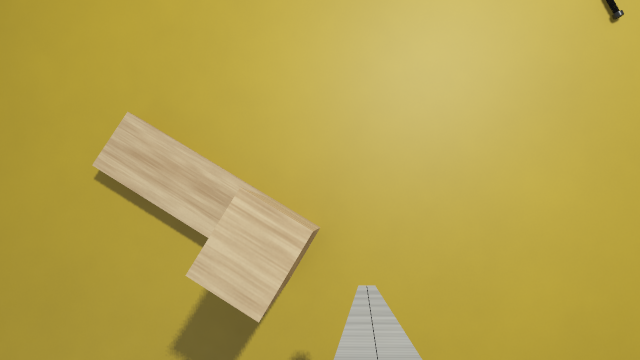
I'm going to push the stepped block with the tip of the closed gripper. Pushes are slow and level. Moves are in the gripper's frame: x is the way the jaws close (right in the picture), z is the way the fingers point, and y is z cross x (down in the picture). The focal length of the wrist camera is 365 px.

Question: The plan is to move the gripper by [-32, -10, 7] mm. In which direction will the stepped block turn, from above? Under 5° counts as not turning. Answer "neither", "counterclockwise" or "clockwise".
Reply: neither
